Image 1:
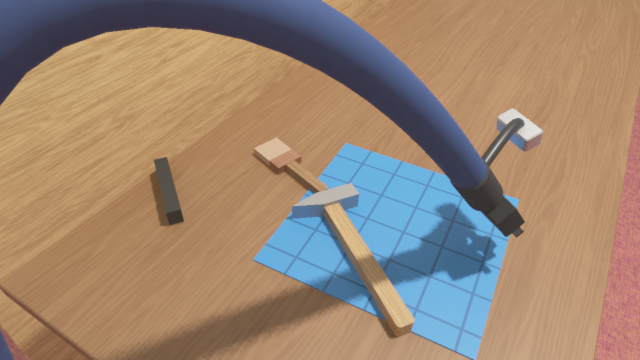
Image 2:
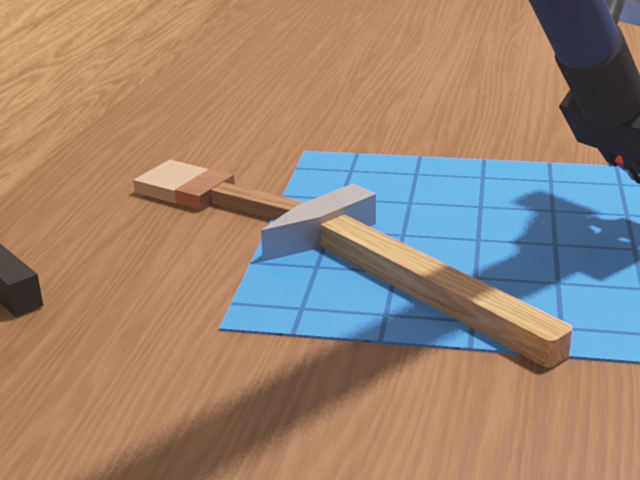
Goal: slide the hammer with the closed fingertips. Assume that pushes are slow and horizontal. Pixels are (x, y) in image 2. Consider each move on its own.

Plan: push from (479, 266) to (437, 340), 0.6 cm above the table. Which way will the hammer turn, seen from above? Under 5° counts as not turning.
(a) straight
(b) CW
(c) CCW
b

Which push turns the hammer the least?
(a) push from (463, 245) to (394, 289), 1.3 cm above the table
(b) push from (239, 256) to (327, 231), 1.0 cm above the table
(b)
